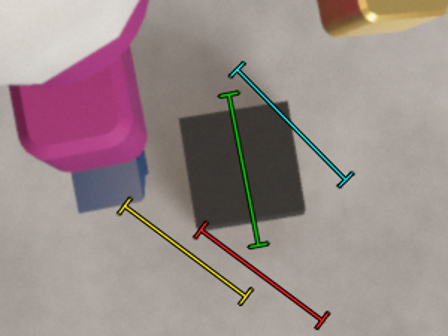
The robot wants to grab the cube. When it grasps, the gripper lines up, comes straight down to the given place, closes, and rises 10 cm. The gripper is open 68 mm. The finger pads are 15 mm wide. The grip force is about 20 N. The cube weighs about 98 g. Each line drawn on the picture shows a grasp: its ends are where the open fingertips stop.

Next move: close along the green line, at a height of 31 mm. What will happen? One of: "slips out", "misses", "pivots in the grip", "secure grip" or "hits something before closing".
secure grip
